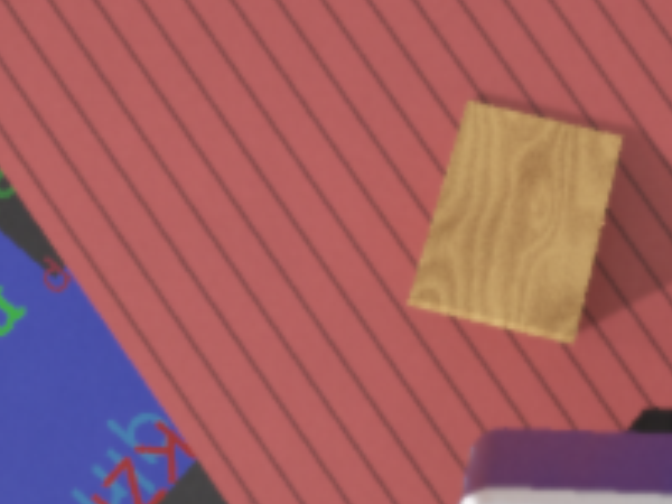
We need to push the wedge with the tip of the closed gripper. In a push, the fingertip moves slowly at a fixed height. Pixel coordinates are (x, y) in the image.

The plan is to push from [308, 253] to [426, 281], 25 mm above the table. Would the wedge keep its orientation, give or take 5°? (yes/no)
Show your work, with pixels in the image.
In the image, it goes mostly right.
The center of mass is at [513, 245]. Projected to the push's height, it's at [509, 247].
The push's line passes below the center of mass.
Pushing right, below the center of mass, turns it counterclockwise.
Answer: no
